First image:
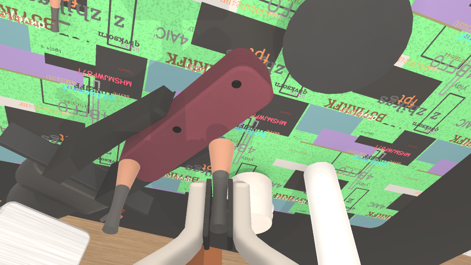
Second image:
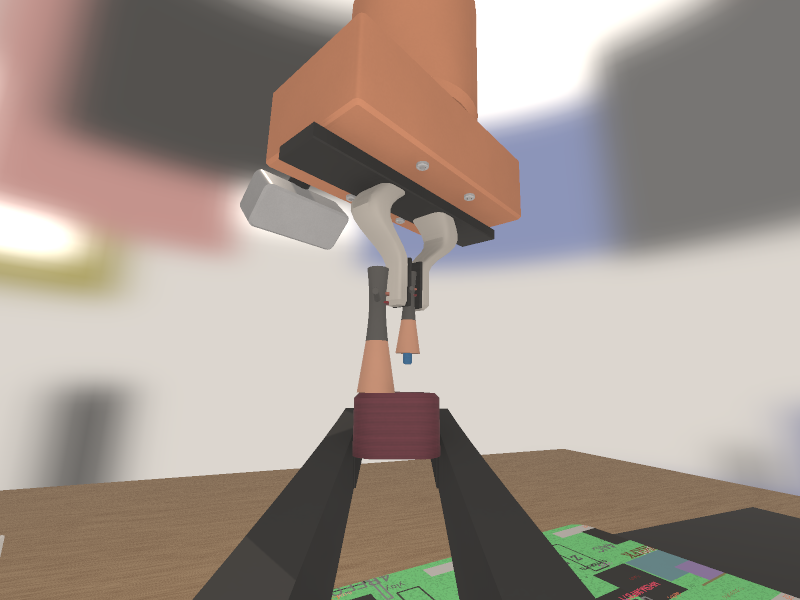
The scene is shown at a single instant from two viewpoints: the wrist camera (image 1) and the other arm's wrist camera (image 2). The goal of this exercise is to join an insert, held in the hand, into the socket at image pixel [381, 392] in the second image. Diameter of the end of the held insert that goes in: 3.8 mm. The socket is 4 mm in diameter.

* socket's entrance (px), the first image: (177, 129)
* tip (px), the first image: (222, 139)
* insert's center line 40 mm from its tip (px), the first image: (218, 228)
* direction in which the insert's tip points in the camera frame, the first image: [-0.01, -0.71, 0.71]
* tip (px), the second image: (407, 364)
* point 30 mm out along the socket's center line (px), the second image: (382, 312)
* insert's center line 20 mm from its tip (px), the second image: (408, 317)
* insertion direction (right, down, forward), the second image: [0.00, 0.97, -0.23]
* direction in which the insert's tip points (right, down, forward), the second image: [-0.03, 0.98, -0.19]
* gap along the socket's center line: 11 mm
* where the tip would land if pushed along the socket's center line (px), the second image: (407, 392)
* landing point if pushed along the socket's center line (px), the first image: (222, 121)
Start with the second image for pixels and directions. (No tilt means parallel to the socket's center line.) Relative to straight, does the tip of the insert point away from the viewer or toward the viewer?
away
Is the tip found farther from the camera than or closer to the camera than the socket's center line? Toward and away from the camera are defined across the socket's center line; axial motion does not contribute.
farther
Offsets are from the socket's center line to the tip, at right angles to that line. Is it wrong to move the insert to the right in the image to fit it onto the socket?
Yes
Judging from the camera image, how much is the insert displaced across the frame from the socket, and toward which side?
10 mm toward the right
